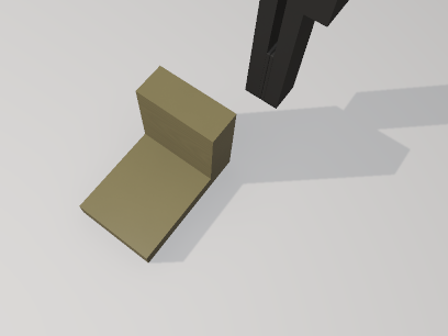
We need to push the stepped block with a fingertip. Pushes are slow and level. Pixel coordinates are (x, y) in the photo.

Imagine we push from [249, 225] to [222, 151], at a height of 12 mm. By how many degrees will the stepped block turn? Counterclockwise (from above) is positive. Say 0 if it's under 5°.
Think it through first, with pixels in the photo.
In the photo, it goes mostly up.
The center of mass is at [172, 153]. Projected to the push's height, it's at [173, 158].
The push's line passes right of the center of mass.
Pushing up, right of the center of mass, turns it counterclockwise.
Answer: 21
